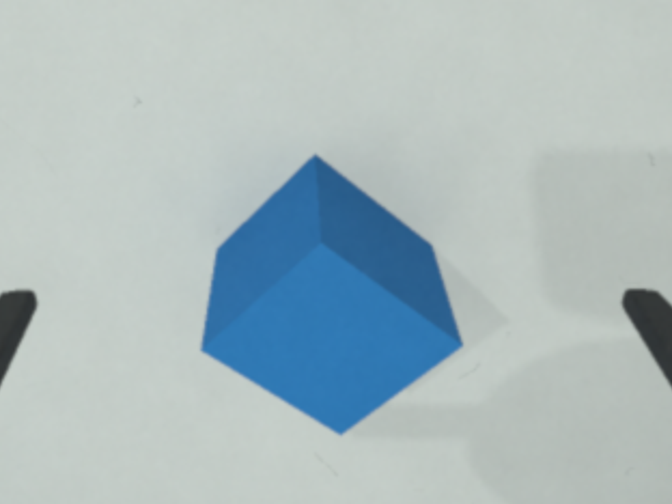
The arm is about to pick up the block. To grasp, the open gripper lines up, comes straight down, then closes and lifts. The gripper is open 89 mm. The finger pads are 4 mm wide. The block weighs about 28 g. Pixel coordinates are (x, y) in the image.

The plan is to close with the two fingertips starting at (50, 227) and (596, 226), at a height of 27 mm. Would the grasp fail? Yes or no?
Yes
